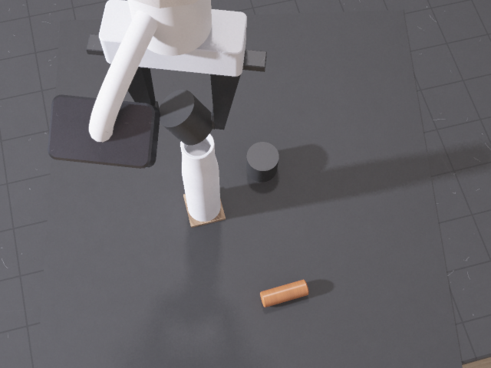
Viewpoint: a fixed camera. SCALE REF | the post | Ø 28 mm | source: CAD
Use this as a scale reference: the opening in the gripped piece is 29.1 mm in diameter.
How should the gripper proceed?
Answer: Tilt the gripped piece's top 28° right and 10° to the near side, pivoting on its leading end. Shift the gripped piece 0.6 mm left and 0.9 mm to the far side. Then guide it straight on.
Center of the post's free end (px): (197,143)
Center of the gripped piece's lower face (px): (196,126)
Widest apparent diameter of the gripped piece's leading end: 42 px
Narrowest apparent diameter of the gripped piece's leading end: 29 px
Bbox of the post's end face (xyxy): [181, 129, 213, 158]
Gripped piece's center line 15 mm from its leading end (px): (186,117)
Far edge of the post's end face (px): (195,129)
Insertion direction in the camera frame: [-0.02, 0.39, 0.92]
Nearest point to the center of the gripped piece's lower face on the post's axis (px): (195,126)
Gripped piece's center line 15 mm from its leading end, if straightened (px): (195,117)
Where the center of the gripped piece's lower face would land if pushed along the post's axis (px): (198,144)
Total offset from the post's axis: 1.1 mm
